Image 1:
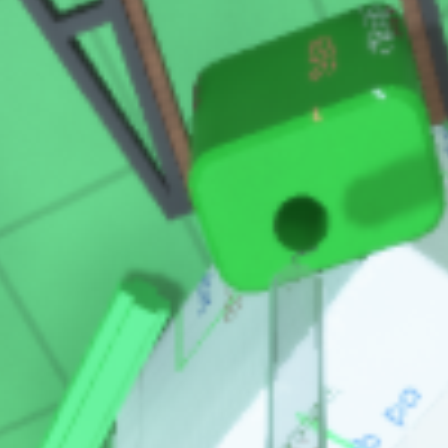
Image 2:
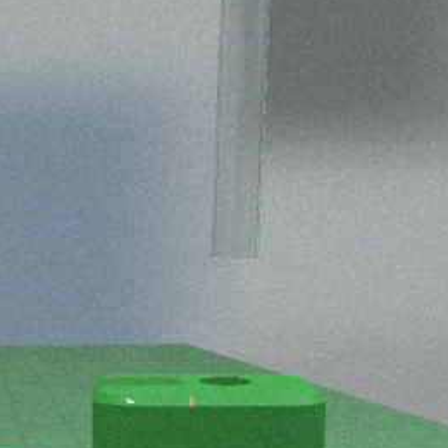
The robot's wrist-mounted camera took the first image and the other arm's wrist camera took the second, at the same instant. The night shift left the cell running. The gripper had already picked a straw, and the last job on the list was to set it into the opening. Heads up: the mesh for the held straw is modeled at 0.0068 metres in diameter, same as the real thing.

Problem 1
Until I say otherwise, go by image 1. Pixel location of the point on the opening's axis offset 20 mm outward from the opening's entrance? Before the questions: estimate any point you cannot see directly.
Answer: [306, 291]

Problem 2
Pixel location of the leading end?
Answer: [296, 290]

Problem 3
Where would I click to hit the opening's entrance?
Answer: [301, 224]

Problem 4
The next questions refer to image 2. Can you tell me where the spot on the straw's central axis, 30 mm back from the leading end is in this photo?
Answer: [243, 41]

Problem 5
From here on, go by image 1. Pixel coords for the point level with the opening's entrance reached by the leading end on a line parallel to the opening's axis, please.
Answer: [292, 230]

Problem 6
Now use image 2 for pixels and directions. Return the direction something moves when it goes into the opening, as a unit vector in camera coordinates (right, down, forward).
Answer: [0.00, 1.00, 0.09]

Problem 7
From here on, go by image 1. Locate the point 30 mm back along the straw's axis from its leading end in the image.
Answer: [296, 405]

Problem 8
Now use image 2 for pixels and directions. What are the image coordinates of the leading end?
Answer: [235, 256]

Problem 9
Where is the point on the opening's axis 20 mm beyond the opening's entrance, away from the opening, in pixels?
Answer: [226, 241]

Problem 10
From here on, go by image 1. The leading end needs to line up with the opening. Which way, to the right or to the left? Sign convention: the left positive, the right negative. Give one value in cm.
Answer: -0.1

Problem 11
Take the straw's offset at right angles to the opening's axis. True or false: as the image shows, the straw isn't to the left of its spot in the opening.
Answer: False

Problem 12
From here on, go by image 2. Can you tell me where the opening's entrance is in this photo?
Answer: [224, 381]

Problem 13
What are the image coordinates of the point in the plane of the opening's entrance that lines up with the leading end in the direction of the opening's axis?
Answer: [233, 380]

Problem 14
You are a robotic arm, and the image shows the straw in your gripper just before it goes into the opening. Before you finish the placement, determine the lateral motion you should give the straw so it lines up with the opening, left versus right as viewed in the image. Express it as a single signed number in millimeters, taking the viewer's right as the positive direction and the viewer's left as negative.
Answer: -1 mm

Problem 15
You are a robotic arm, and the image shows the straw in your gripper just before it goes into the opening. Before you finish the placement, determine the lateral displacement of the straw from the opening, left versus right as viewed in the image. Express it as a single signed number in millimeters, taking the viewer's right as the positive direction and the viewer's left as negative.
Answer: +1 mm
